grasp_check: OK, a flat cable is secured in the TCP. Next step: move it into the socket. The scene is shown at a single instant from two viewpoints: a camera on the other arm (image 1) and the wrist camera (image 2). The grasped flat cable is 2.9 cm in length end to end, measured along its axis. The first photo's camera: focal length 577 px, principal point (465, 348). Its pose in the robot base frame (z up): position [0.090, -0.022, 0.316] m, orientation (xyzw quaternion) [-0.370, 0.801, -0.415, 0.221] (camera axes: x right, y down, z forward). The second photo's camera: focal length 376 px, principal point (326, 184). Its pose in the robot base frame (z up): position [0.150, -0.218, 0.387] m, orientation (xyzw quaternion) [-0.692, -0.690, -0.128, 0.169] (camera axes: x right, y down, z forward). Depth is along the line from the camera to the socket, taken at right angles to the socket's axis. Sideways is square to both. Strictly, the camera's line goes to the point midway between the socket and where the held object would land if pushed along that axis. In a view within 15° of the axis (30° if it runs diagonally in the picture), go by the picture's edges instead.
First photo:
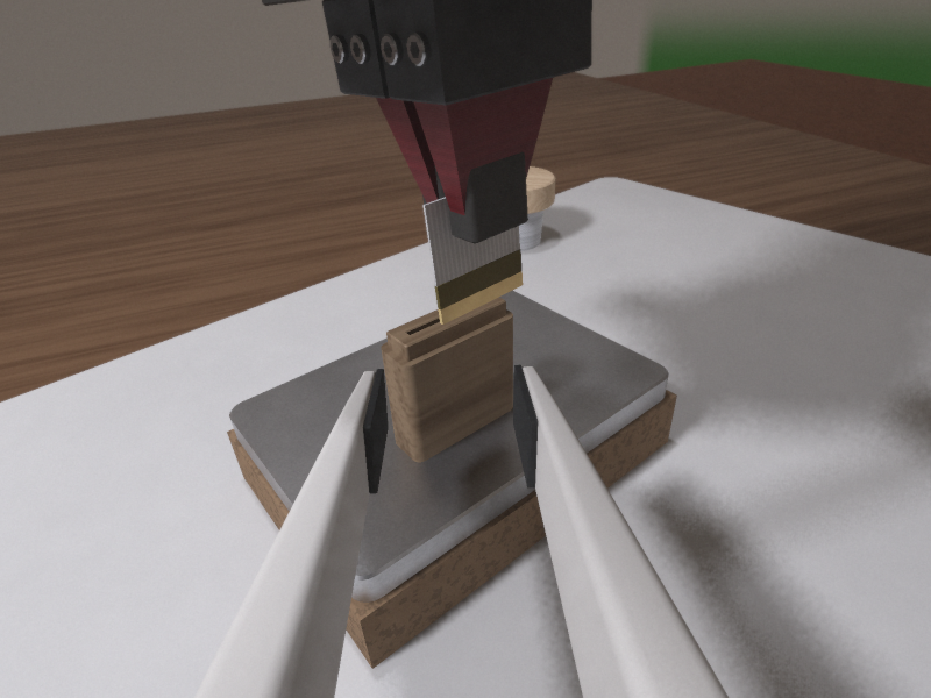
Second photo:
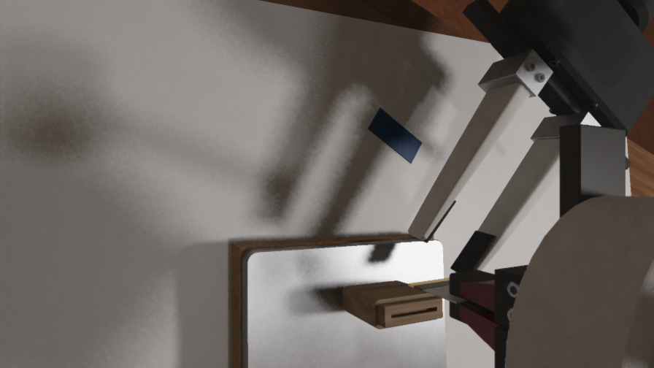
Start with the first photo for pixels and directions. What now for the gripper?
Tilt the flat cable's rear end 3° right, pivoting on its leading end. Move the flat cable 9 mm left and 14 mm away from the camera. Then slide it straight in.
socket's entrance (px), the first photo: (448, 315)
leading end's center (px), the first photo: (483, 303)
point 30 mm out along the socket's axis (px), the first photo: (440, 211)
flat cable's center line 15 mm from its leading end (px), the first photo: (477, 247)
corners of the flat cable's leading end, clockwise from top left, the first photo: (440, 323), (519, 284), (522, 285), (443, 324)
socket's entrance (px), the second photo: (414, 312)
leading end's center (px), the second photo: (430, 281)
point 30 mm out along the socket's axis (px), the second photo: (459, 330)
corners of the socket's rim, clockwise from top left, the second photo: (391, 314), (436, 307), (436, 310), (391, 318)
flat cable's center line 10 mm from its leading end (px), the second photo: (446, 286)
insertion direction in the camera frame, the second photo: [-0.41, 0.06, 0.91]
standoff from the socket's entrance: 11 mm
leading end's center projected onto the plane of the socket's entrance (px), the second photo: (415, 277)
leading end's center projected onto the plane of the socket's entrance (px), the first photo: (484, 341)
